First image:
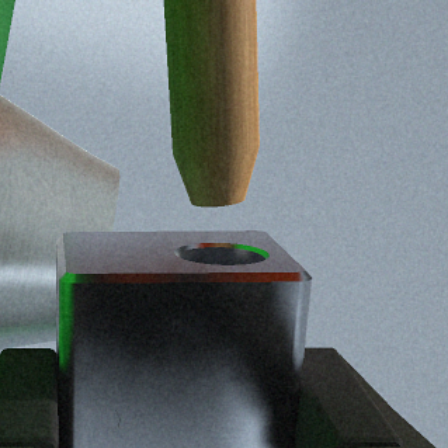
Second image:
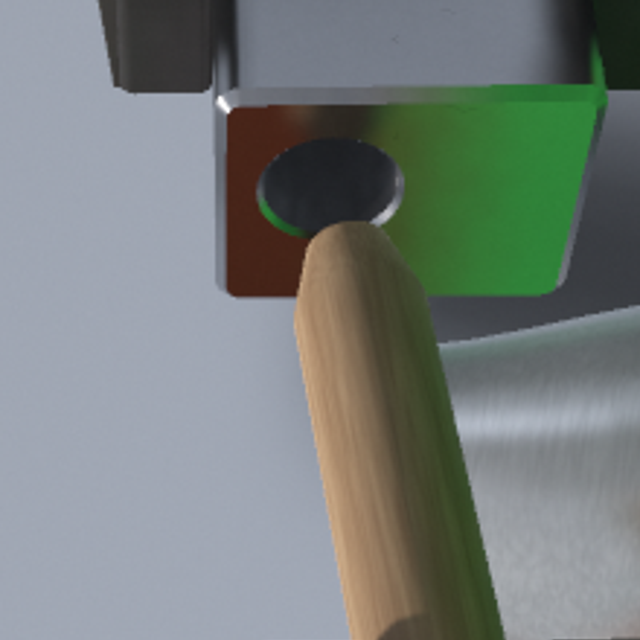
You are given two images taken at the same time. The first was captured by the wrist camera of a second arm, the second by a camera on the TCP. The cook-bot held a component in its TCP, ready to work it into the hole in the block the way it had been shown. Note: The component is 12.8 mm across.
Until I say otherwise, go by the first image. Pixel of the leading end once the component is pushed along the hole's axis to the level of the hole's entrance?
(214, 254)
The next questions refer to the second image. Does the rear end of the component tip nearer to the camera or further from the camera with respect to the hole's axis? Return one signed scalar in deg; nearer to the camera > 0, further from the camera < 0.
0.4
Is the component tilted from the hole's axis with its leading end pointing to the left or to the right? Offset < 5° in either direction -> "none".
left
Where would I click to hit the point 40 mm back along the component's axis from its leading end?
(419, 599)
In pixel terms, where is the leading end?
(347, 250)
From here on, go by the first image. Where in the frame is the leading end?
(217, 200)
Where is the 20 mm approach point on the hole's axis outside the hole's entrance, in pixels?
(230, 122)
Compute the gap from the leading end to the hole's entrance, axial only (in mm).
8.5 mm
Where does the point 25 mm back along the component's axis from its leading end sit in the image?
(210, 27)
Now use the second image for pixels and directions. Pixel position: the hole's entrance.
(330, 191)
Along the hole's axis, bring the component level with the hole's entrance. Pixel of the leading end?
(343, 184)
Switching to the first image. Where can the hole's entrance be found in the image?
(221, 253)
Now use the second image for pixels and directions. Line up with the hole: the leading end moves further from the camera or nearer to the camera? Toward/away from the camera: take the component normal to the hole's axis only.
further
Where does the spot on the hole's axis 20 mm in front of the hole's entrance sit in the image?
(339, 351)
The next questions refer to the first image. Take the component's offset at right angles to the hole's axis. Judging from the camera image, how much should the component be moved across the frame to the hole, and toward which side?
1.1 mm toward the right
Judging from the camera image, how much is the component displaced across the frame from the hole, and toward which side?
1.1 mm toward the left
